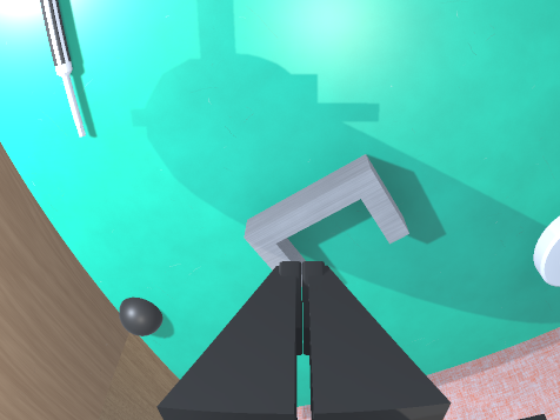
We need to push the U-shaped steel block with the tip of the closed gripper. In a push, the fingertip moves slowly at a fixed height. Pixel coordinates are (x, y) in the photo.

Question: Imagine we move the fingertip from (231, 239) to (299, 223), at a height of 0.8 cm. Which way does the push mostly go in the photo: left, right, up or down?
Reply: right

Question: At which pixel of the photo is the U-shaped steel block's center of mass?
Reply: (321, 219)

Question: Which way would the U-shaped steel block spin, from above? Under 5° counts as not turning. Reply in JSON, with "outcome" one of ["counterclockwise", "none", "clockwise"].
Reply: {"outcome": "none"}
